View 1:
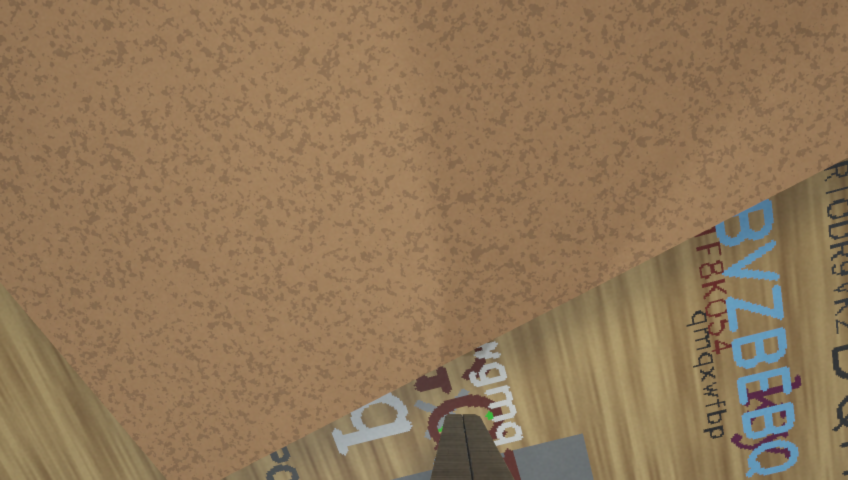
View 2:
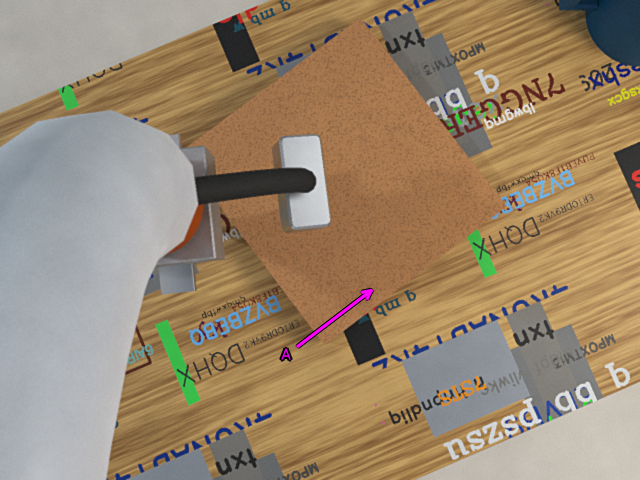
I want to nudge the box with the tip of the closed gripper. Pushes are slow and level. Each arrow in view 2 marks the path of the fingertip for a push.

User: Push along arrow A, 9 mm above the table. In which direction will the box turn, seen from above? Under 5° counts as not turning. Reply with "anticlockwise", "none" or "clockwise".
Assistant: anticlockwise
